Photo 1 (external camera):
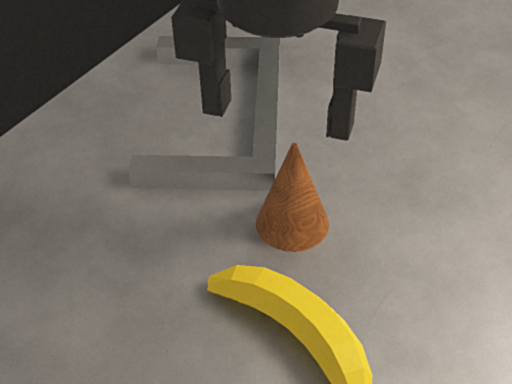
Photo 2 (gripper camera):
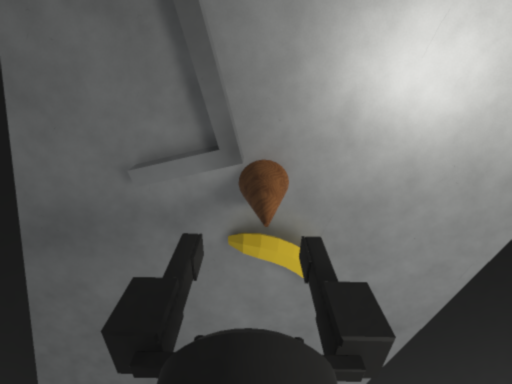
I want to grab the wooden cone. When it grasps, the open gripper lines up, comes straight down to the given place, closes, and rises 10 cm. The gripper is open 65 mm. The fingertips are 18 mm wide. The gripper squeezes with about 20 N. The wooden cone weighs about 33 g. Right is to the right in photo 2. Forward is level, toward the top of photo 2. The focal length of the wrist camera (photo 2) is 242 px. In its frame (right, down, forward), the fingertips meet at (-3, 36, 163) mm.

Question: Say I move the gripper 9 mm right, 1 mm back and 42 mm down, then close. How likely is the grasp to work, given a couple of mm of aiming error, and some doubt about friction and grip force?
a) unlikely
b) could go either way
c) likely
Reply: c
